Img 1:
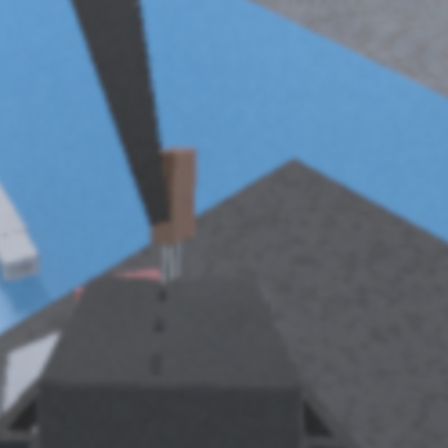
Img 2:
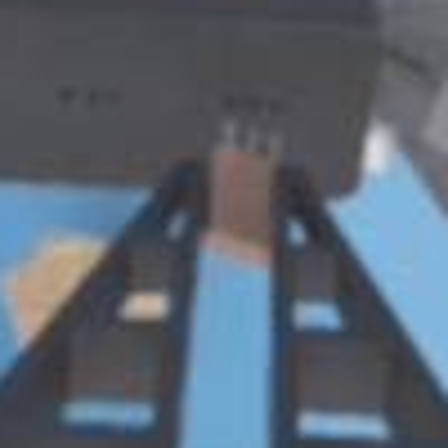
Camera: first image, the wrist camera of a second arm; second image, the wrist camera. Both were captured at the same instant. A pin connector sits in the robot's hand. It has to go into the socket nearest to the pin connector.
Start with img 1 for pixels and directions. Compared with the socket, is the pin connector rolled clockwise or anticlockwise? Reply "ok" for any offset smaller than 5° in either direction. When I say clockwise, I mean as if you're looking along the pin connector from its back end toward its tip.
Clockwise
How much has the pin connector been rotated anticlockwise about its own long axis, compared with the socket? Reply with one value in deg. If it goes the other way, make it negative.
-21
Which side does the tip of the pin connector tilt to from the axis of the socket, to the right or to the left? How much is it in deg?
0°
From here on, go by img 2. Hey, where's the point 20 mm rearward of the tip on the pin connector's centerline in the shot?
(244, 229)
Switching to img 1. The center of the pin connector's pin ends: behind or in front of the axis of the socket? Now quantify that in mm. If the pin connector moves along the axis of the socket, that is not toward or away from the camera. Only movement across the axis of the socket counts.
0 mm
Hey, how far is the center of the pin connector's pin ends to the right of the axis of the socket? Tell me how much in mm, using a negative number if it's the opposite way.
+2
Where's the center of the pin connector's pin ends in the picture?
(172, 278)
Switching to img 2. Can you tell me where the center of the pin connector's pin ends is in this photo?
(253, 129)
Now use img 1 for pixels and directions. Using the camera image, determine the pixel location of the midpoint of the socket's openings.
(161, 294)
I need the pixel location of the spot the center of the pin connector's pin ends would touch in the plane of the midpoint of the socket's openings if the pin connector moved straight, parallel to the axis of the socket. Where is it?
(171, 294)
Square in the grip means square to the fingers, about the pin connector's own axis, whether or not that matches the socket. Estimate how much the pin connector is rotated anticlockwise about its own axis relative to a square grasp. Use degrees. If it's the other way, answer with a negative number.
-21
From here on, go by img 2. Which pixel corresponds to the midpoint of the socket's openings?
(253, 106)
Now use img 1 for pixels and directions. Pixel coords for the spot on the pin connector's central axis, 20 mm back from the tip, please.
(174, 171)
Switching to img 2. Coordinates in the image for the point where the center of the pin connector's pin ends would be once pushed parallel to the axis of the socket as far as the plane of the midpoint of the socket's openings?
(253, 115)
